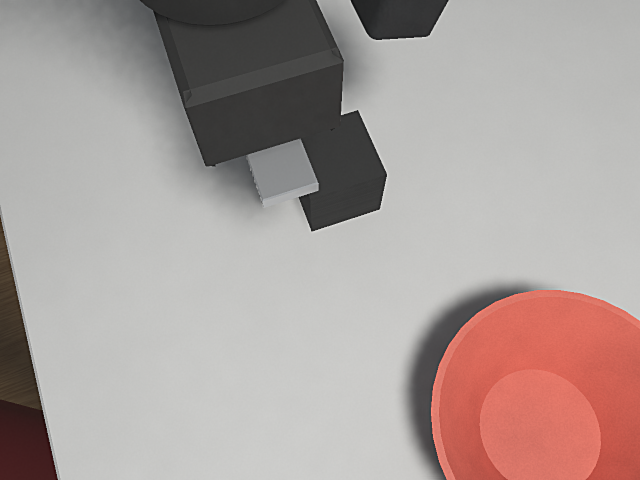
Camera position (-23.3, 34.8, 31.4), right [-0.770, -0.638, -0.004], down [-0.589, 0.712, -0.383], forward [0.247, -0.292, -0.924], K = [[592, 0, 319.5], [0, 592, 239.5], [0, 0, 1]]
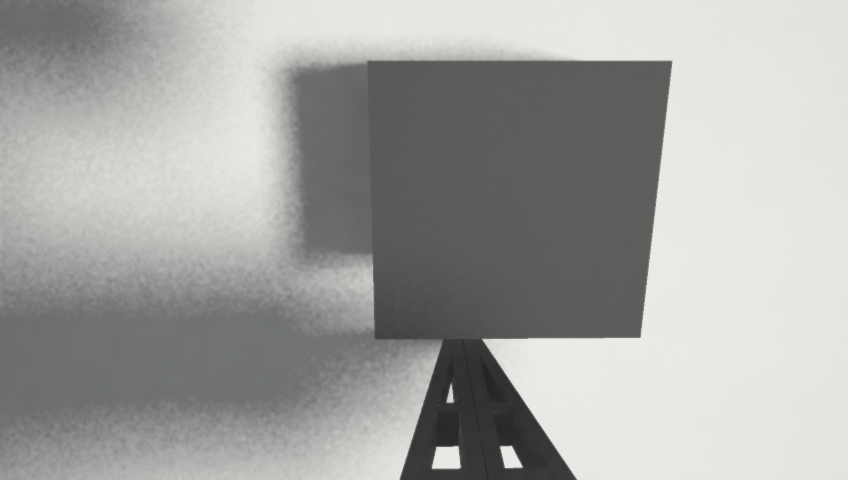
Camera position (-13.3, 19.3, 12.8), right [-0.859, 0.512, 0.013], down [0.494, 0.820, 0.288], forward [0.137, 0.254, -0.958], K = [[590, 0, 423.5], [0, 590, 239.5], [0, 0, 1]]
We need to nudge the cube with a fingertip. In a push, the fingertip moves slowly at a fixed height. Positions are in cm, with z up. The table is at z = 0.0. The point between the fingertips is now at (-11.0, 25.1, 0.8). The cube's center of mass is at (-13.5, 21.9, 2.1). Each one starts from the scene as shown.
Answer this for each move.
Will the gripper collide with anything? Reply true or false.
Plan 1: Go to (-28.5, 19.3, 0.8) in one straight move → true
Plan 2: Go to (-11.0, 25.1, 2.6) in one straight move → false
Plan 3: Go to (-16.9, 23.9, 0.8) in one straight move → true
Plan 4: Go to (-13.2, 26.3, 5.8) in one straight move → false
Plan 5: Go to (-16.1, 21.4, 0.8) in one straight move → true
